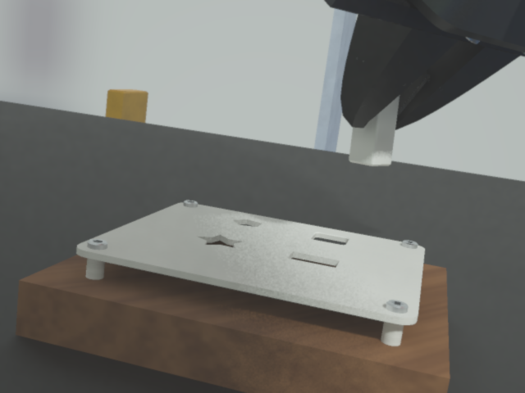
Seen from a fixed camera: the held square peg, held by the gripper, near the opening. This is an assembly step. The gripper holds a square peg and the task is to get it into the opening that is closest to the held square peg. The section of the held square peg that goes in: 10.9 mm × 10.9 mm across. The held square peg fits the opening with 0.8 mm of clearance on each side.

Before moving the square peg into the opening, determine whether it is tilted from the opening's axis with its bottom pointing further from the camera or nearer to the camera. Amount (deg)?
nearer, 0.7 deg
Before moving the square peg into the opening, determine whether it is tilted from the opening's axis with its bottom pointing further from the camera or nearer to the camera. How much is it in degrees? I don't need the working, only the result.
nearer, 0.7 deg
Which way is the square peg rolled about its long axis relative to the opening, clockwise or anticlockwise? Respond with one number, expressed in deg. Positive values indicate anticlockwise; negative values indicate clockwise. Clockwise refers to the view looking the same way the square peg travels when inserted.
-31.5
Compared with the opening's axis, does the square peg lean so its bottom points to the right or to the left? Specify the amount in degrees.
right, 2.2 deg
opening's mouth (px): (330, 238)
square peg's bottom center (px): (369, 163)
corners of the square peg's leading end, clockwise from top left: (350, 161), (367, 161), (389, 165), (372, 166)
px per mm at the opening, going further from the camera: 0.6
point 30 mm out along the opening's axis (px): (342, 155)
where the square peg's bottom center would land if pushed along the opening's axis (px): (356, 243)
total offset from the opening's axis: 10 mm
